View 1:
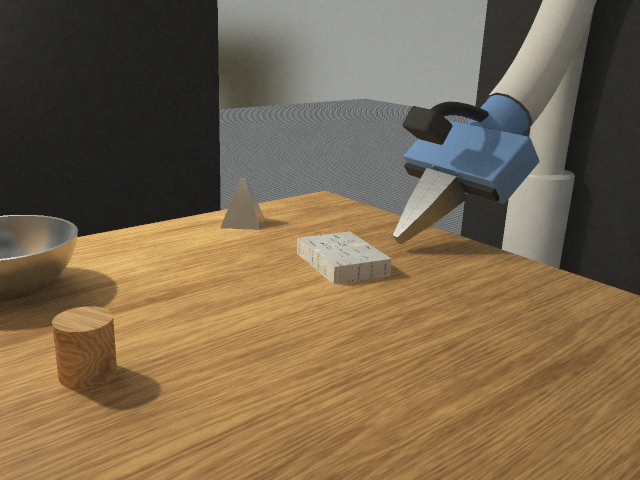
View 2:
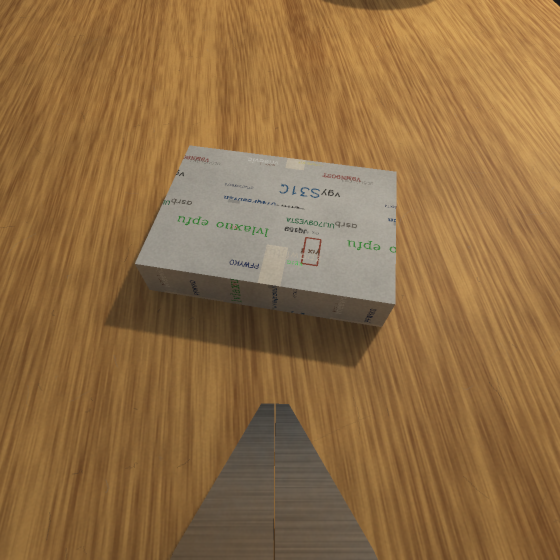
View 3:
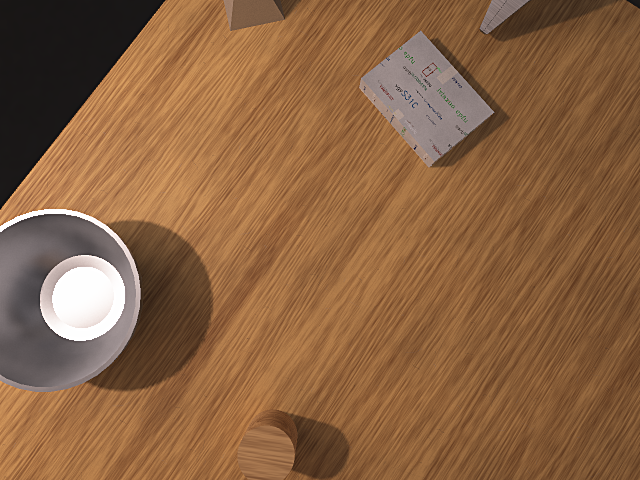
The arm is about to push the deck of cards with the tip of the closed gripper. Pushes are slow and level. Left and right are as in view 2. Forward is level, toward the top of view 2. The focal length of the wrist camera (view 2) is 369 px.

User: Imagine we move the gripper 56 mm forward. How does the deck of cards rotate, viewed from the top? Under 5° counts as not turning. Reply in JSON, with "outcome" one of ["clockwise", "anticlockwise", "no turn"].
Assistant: {"outcome": "no turn"}

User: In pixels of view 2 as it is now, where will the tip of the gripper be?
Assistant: [275, 252]

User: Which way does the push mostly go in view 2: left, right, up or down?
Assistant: up

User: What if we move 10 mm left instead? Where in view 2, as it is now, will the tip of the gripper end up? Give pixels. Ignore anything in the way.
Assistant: [236, 418]

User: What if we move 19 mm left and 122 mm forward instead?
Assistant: [233, 131]
